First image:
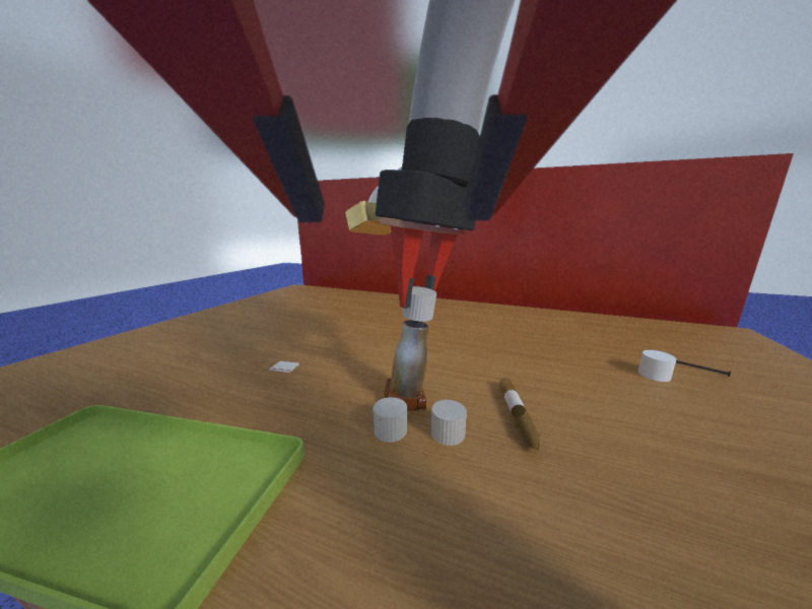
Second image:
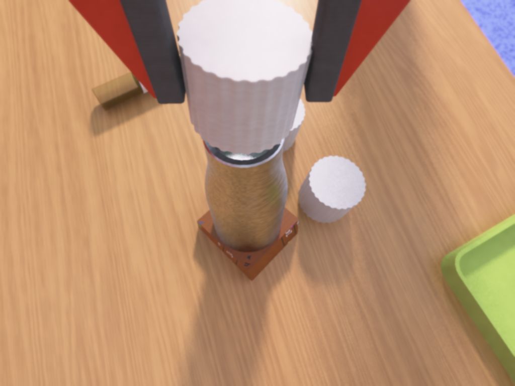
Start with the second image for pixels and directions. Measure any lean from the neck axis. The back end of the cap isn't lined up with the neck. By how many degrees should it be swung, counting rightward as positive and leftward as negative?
-4°
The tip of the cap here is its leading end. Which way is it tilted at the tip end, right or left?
left
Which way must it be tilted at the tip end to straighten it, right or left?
right
